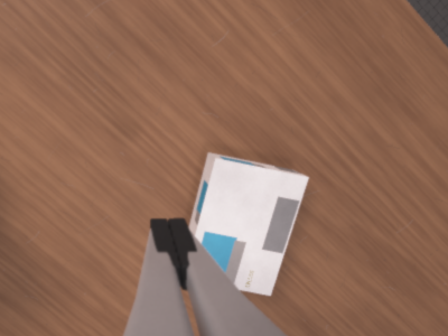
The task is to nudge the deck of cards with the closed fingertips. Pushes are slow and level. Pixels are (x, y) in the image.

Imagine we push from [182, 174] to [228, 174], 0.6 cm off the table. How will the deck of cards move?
It slides, and turns clockwise by about 25° (seen from above).
